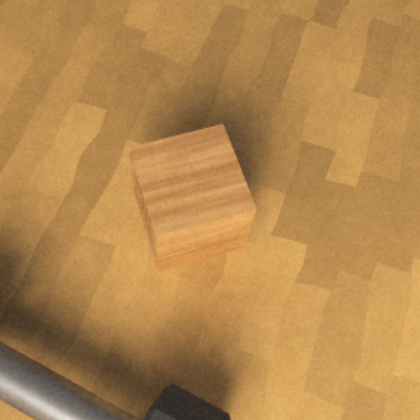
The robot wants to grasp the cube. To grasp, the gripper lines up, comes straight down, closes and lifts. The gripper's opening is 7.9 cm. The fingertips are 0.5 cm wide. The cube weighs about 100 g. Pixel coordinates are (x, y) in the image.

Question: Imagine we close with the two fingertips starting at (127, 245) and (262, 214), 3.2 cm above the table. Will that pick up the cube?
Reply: Yes
